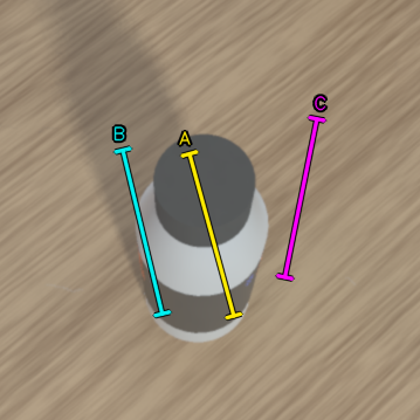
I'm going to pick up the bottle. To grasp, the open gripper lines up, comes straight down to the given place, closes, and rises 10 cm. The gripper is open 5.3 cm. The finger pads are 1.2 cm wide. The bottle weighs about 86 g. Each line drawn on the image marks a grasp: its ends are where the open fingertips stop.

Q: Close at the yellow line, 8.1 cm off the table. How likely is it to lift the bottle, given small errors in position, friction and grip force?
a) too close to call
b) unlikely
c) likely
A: c
